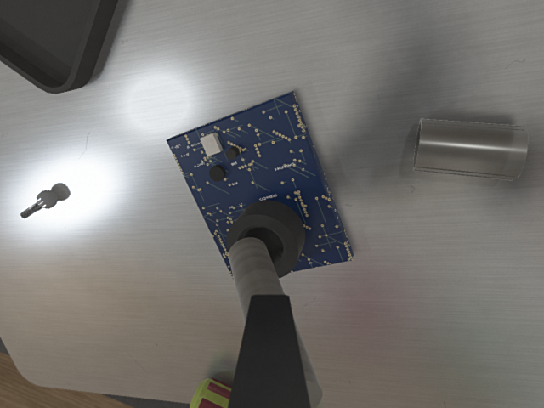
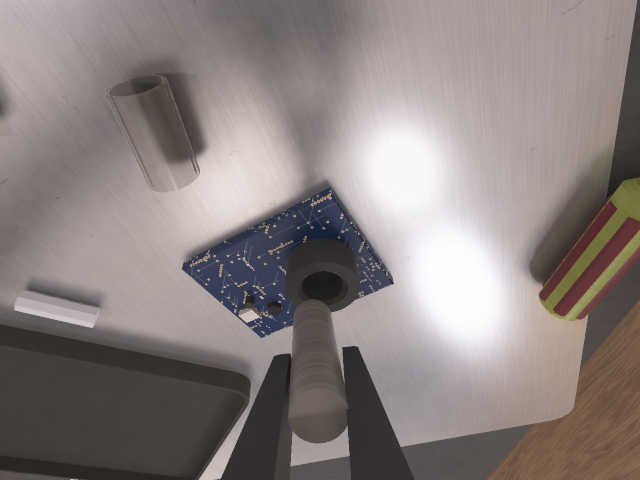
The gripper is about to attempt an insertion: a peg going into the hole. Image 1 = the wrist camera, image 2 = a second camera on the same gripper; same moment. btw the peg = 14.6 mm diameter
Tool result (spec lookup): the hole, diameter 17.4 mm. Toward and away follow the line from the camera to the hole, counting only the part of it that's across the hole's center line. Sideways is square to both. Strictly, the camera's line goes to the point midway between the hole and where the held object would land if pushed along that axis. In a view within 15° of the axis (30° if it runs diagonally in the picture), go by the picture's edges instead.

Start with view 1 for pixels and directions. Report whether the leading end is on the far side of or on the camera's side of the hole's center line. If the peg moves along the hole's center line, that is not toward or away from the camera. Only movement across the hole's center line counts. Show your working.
View 1: leading end at (248, 254), hole at (261, 248)
View 2: leading end at (312, 317), hole at (322, 289)
Let g be the gap along the axis, d the offset away from view 1's camera, and s the offset to the right in view 1
s ≈ -3.4 mm
In view 1 it looks 4.3 mm out along the axis: 0.58 g + 0.82 d + 0.01 s = 4.3
In view 2 it looks -4.6 mm across the axis (right is positive): 0.93 d + 0.37 s = -4.6
Solving: g = 12.6 mm, d = -3.6 mm
Answer: camera's side

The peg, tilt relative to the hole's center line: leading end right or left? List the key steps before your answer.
Leading end at (248, 254)
20 mm back along its center line: (259, 289)
If it were straight, that would be at (228, 285)
The difference has a component of 28.2 px right
At about 3.03 px/mm, that's 28.2 / 3.03 = 9.3 mm
Its rear end leans asin(9.3 / 20) = 28° that way, so its leading end points left
Answer: left

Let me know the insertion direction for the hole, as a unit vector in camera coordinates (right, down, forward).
[0.27, -0.41, 0.87]

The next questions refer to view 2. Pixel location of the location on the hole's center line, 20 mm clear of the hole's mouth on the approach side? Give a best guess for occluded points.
(325, 329)

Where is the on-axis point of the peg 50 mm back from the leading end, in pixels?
(317, 388)

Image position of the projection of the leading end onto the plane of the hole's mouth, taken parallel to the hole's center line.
(311, 292)

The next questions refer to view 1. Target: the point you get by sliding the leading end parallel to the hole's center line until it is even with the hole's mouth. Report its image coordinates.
(258, 237)

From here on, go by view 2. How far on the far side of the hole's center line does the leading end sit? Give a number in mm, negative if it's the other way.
1.9
